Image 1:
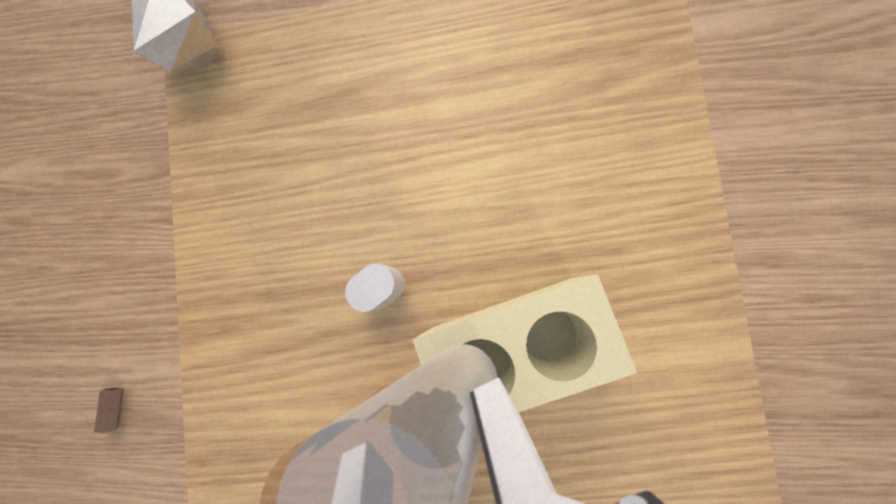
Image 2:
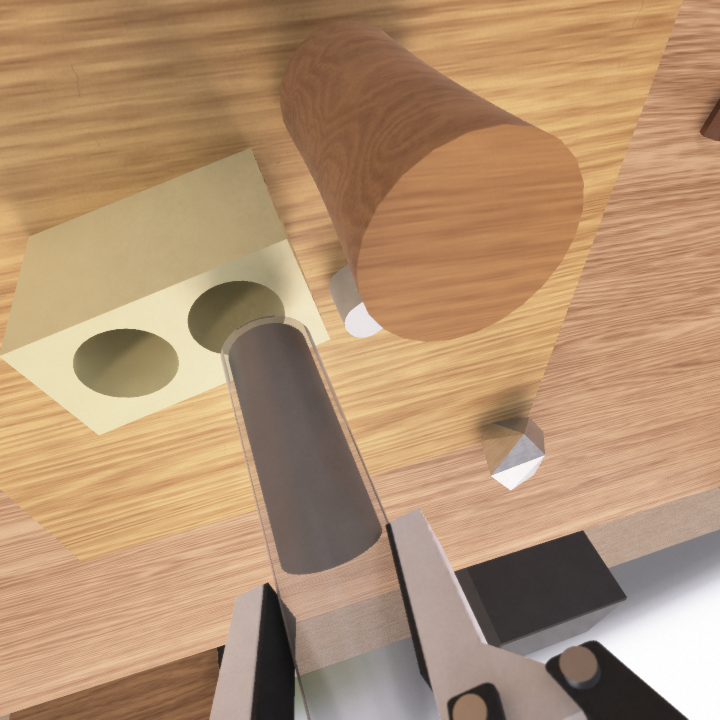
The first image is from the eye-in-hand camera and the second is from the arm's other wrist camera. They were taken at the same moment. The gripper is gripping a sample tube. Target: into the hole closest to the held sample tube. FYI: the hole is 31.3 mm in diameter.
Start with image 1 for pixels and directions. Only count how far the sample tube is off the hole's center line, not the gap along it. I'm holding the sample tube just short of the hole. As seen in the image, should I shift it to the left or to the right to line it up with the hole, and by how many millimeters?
To the right, 6.8 mm

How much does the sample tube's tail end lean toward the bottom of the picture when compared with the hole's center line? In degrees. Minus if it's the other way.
-2

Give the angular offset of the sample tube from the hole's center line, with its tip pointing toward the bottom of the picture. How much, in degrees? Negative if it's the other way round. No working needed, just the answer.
2

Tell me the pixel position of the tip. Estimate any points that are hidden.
[463, 378]

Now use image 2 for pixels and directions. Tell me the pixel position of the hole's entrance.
[237, 320]

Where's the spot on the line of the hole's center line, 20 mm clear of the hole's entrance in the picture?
[247, 362]

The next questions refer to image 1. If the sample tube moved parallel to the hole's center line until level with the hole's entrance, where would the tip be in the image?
[466, 371]

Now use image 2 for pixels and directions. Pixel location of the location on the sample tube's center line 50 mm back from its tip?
[312, 486]

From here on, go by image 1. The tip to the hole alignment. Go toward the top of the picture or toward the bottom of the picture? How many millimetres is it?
down, 0.6 mm

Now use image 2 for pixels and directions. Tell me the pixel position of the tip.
[267, 348]

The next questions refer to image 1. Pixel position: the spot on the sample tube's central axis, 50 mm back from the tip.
[443, 406]

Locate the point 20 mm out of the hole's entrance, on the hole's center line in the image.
[479, 383]

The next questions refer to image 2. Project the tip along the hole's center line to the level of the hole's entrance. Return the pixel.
[258, 318]

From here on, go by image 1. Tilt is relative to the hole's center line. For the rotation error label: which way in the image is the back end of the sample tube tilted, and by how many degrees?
Left, 2°

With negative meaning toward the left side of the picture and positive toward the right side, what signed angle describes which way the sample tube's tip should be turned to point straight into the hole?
-2°

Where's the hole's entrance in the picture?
[481, 373]

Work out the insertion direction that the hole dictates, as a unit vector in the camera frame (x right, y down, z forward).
[0.12, 0.09, 0.99]

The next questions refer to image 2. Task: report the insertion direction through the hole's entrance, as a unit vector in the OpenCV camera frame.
[-0.31, -0.69, 0.66]

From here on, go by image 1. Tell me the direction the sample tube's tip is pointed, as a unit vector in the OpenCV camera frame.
[0.16, 0.12, 0.98]

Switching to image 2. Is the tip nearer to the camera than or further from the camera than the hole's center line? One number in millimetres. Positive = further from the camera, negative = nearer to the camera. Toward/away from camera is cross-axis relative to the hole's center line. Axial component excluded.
1.4

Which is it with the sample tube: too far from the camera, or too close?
Too far from the camera, 1.4 mm.
